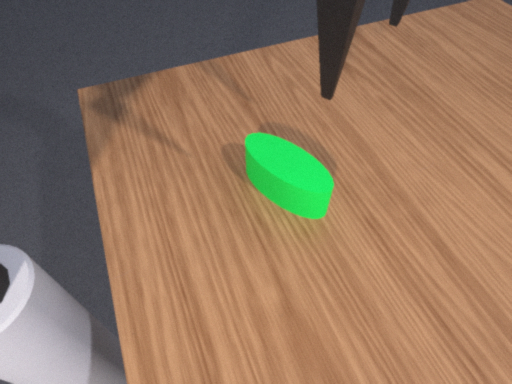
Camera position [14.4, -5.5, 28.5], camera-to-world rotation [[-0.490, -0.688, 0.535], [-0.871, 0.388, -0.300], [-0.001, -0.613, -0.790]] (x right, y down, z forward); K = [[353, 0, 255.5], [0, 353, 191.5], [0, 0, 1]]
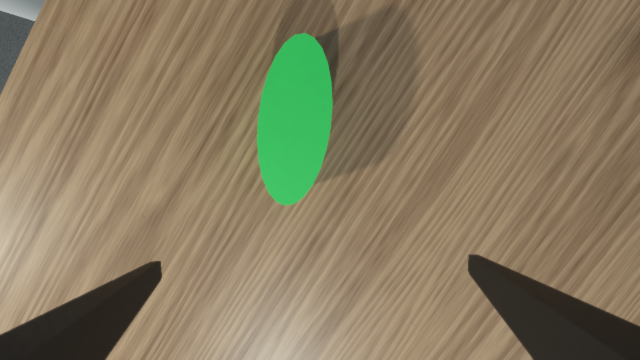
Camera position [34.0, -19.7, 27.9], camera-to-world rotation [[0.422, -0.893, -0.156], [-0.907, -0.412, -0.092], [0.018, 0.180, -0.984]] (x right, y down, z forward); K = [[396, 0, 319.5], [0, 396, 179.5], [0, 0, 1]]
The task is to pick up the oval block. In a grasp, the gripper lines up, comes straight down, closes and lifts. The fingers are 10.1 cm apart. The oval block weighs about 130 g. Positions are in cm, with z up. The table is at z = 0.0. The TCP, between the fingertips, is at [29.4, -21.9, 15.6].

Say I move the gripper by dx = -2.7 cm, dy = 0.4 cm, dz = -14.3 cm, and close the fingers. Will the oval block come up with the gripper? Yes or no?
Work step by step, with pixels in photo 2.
Open fingertips: [220, 217] and [366, 214]
Their height above the table: 1.3 cm
Way in: clear.
Between the pads: nothing. They close 1.1 cm to the side of it.
Answer: No

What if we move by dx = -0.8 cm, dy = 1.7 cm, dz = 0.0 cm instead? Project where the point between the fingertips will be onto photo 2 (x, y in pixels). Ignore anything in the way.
[259, 267]
